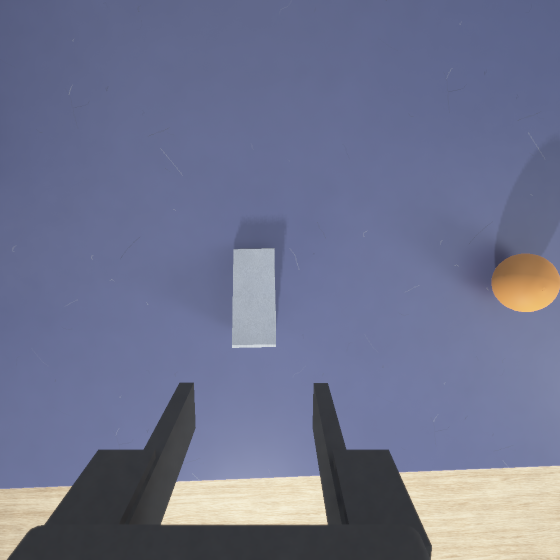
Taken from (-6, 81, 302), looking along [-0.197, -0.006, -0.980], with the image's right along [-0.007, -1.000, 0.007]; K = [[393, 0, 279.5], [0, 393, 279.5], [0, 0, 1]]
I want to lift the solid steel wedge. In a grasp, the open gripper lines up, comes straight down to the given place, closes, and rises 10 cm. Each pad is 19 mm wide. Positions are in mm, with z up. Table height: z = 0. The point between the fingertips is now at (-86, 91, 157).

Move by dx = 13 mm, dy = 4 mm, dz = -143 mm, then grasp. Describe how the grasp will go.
It's held firmly, and lifts cleanly.

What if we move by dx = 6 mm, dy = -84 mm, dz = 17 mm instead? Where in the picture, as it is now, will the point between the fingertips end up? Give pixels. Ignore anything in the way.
(485, 407)

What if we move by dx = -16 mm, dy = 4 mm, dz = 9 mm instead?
(243, 452)

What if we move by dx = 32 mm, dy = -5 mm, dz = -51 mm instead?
(269, 295)

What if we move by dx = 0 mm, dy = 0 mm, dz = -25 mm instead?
(257, 376)
